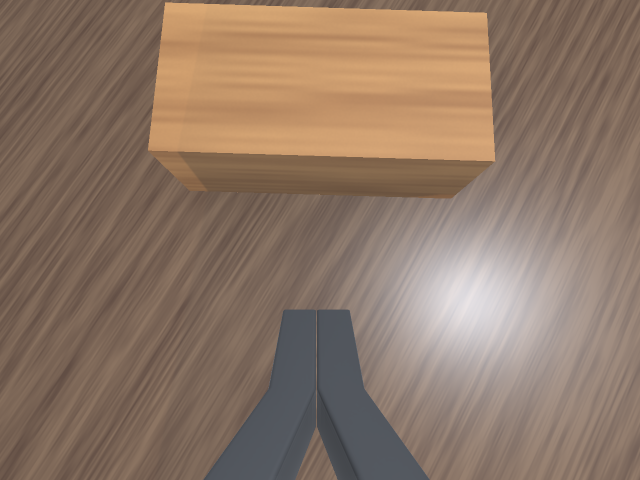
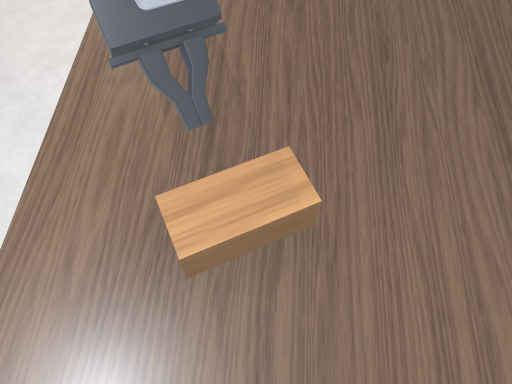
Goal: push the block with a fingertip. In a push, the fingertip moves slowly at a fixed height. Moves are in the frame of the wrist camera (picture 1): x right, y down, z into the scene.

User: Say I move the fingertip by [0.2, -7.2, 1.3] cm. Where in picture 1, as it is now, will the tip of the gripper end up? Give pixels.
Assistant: [321, 105]

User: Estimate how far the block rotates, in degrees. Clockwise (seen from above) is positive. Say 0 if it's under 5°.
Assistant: 0

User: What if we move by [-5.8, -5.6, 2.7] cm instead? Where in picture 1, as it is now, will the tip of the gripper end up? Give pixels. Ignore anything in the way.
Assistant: [159, 162]

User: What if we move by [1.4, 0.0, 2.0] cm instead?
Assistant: [358, 319]

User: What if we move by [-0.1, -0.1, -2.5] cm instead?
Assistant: [309, 354]

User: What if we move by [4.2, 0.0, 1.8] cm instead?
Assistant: [439, 320]
